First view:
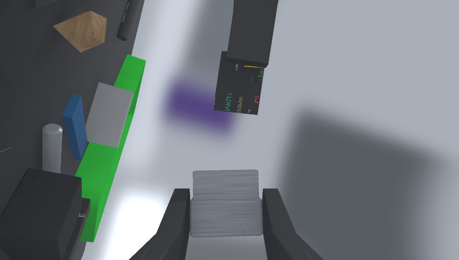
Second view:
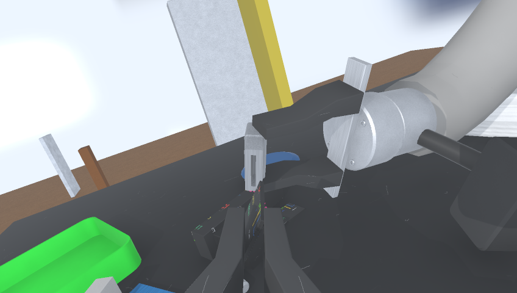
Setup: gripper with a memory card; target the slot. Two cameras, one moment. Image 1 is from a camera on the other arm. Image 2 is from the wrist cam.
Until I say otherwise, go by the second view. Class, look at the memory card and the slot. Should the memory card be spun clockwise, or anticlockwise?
anticlockwise
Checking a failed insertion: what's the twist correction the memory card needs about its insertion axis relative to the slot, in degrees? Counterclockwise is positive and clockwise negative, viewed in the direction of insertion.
20°
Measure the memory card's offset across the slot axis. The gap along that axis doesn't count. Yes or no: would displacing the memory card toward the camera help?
No
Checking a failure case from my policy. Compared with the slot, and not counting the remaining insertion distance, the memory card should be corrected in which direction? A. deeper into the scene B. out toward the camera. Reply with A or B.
A
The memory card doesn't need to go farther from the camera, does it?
Yes, it does.
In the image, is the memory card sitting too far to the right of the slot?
Yes
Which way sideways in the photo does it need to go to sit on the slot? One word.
left
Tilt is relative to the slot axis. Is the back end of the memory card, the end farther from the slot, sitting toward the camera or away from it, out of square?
Toward the camera
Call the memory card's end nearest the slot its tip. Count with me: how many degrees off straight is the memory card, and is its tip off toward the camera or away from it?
10 degrees, away from the camera.
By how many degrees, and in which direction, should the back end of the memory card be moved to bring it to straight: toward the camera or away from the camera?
10°, away from the camera
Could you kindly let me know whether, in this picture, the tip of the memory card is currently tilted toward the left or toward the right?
The tip is tilted toward the left.
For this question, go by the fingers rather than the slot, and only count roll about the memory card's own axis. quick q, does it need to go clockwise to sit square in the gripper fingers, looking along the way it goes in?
no
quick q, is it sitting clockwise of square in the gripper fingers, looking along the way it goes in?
yes
